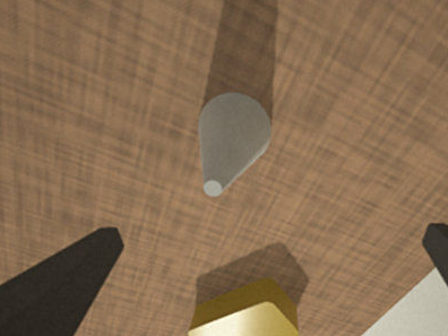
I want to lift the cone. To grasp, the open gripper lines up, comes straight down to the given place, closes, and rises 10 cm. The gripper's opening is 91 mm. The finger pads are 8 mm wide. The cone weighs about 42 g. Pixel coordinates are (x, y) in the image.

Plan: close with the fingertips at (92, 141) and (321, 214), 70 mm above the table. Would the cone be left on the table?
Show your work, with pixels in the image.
Way in: clear.
The fingers overlap it by 3 mm from their tips.
Width at the pads: 8 mm
Once gripped, the pads press on it about 15° from head-on.
Weight: about 42 g
Center of mass: (230, 142), 1 mm horizontally from the middle of where it's gripped
The pads can hold that.
Answer: No
